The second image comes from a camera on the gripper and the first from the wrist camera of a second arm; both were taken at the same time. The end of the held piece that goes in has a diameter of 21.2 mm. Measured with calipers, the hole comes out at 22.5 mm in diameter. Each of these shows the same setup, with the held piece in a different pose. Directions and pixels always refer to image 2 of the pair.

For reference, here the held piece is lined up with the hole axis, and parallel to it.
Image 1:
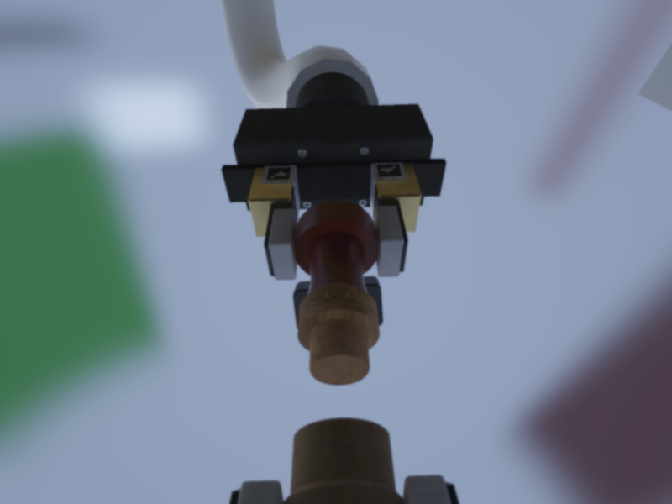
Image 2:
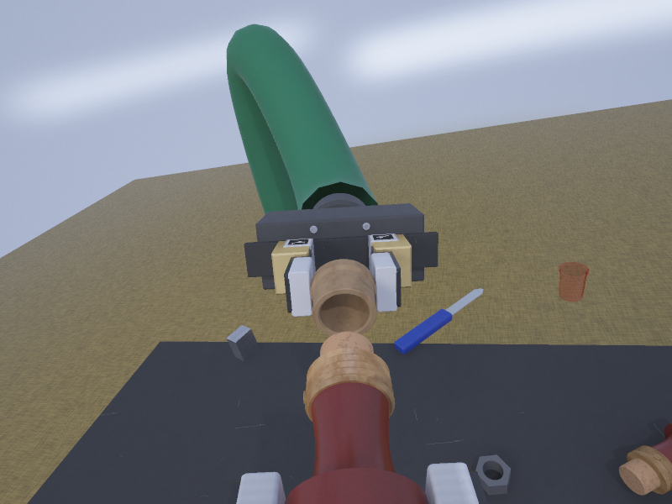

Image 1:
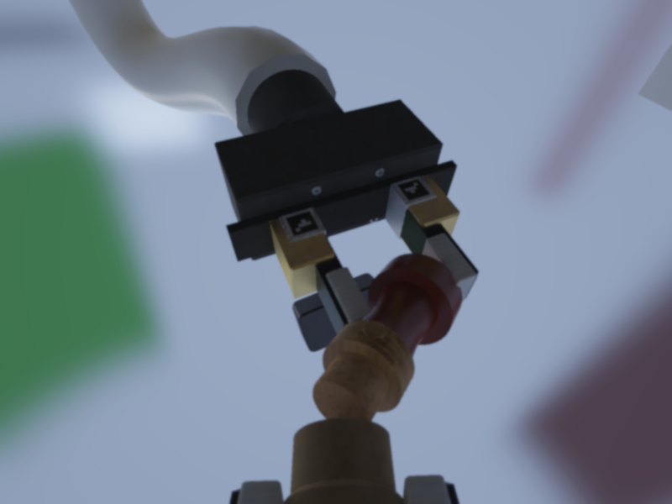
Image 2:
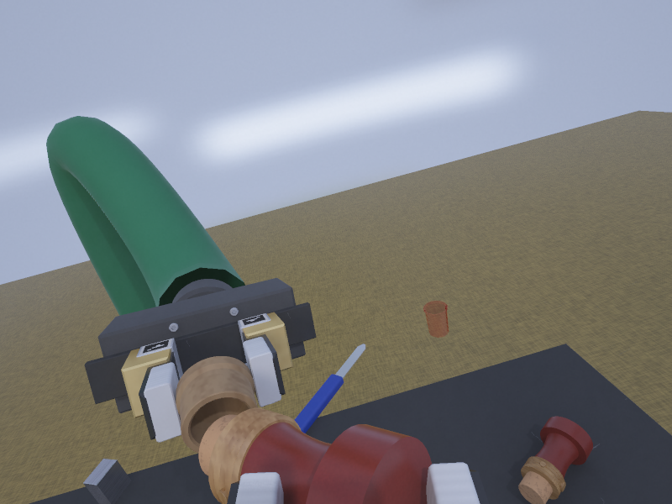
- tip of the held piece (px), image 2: (223, 444)
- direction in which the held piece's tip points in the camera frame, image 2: [-0.77, 0.06, 0.63]

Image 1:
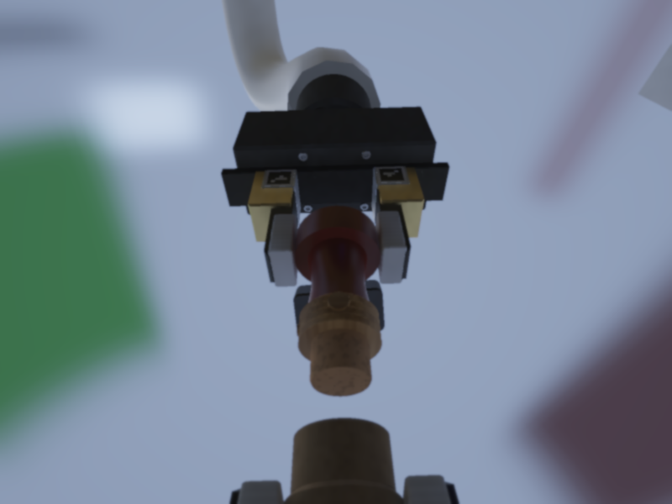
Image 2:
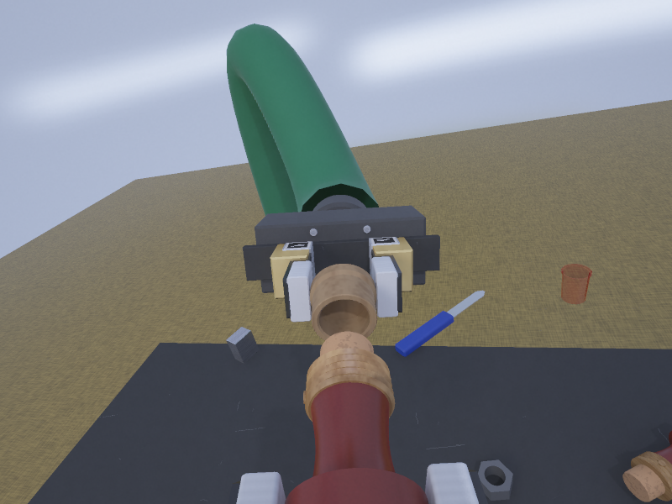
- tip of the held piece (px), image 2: (346, 350)
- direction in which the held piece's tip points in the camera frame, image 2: [-0.02, -0.50, 0.87]
